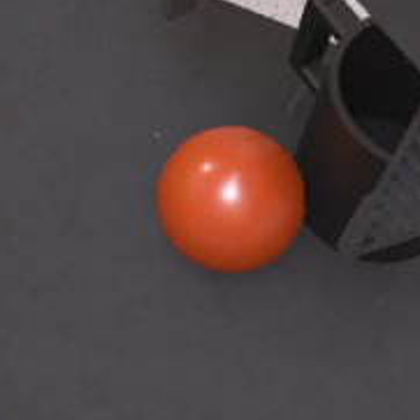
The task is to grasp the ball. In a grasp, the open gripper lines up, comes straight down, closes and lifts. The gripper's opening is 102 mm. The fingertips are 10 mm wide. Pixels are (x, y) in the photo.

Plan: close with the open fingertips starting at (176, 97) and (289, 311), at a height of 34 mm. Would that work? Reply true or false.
true
